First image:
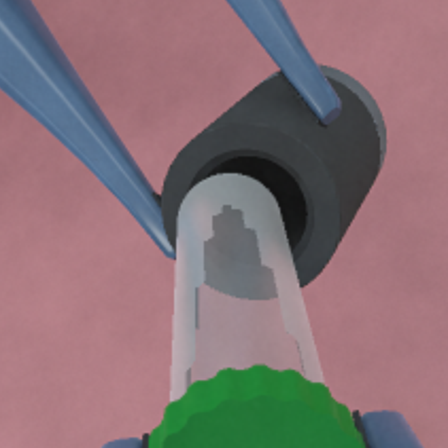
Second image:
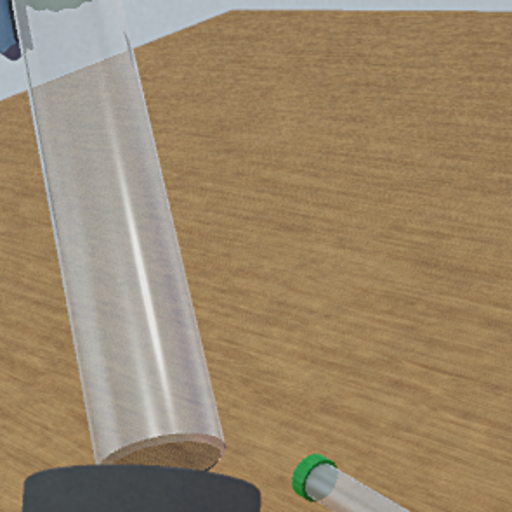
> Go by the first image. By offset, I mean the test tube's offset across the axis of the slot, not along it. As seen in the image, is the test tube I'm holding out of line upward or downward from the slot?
downward
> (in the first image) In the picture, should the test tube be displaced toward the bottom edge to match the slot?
No
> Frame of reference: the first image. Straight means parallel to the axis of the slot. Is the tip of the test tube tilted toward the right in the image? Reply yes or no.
no
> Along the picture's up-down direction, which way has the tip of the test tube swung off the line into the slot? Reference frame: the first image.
Downward
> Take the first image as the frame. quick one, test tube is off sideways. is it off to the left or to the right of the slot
to the left
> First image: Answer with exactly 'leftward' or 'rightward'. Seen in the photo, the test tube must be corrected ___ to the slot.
rightward
